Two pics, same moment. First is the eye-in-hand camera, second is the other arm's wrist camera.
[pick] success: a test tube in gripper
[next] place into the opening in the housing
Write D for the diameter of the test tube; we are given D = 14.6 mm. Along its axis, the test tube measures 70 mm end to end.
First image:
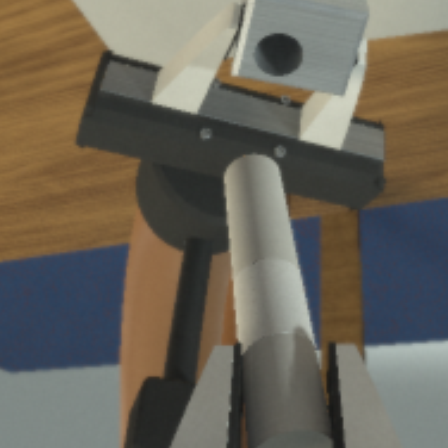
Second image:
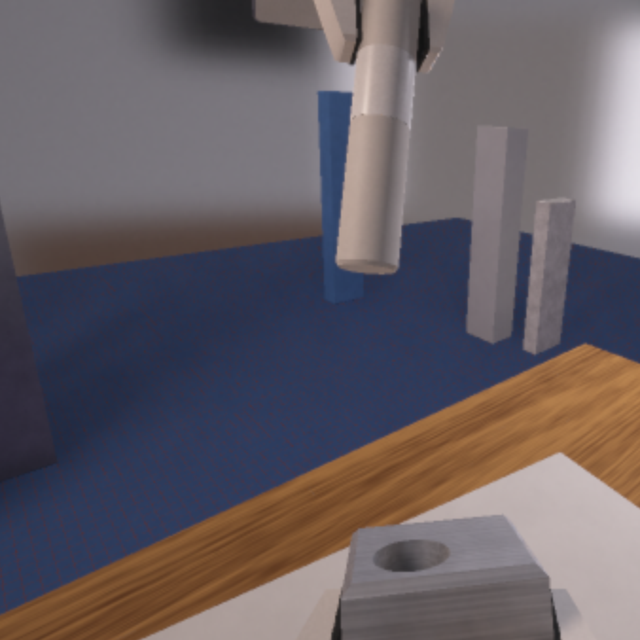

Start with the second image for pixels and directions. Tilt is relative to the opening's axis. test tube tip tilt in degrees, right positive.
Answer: -8
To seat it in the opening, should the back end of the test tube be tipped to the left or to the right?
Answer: left
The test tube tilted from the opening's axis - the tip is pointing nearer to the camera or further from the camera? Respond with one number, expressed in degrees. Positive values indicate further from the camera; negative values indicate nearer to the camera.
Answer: -1
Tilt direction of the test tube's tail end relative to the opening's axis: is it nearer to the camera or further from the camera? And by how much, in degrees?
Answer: Further, 1°
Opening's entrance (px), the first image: (278, 55)
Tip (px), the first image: (251, 174)
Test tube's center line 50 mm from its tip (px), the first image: (276, 348)
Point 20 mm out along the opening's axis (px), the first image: (278, 85)
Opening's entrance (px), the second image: (411, 554)
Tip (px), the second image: (366, 269)
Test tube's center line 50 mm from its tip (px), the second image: (385, 71)
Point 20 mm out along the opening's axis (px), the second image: (407, 463)
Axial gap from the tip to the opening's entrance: 65.0 mm
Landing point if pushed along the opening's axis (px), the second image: (378, 558)
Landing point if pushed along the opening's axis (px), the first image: (258, 51)
